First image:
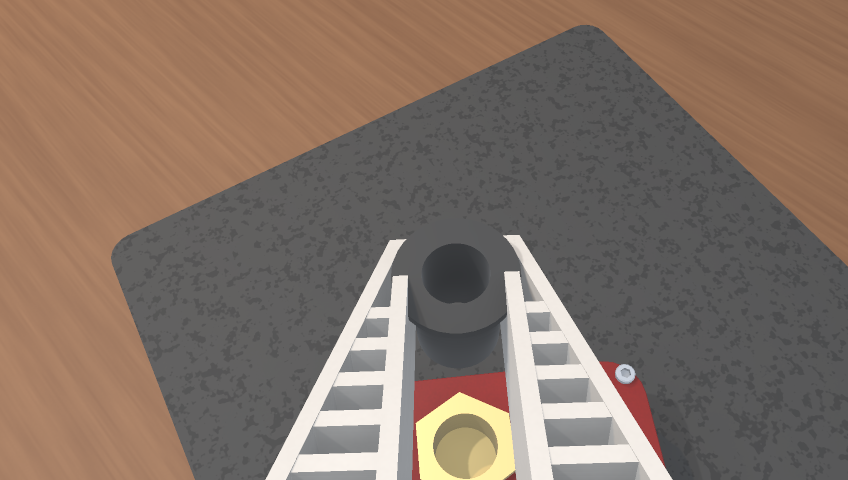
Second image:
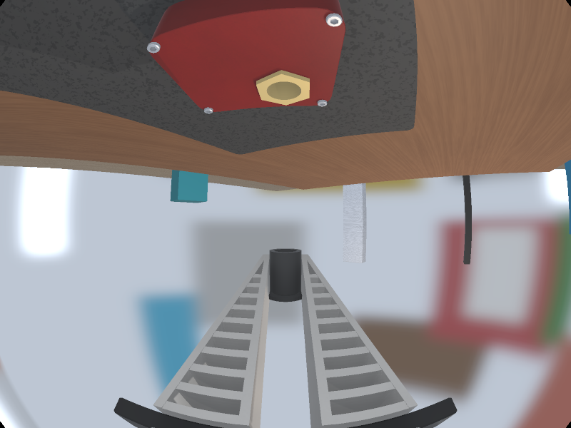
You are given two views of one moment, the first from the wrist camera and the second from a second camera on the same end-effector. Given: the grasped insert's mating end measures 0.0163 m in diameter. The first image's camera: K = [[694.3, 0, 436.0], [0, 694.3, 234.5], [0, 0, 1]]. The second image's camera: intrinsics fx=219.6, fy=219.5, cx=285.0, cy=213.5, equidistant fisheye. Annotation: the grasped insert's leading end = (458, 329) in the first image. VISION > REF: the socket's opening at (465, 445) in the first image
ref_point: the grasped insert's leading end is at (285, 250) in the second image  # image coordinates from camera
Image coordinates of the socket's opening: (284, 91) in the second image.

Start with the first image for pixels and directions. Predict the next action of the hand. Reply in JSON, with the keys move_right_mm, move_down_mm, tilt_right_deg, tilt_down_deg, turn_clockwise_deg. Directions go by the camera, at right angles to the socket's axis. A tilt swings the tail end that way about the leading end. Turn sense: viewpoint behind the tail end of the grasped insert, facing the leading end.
{"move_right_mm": 1.0, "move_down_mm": -0.1, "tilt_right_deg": 0, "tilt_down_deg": 0, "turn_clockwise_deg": 0}
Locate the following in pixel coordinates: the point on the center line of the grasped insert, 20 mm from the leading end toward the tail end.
(456, 282)
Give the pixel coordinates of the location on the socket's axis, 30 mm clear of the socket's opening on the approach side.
(464, 416)
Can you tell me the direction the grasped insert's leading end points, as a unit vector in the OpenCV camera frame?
[0.04, 0.52, 0.85]
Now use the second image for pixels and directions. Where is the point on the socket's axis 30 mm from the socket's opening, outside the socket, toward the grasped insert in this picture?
(283, 137)
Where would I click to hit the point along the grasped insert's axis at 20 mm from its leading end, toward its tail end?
(285, 288)
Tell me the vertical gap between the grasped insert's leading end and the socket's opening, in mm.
89 mm
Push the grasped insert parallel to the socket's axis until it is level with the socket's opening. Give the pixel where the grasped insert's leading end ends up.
(285, 91)
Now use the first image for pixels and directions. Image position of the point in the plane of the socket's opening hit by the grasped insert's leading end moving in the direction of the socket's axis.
(462, 445)
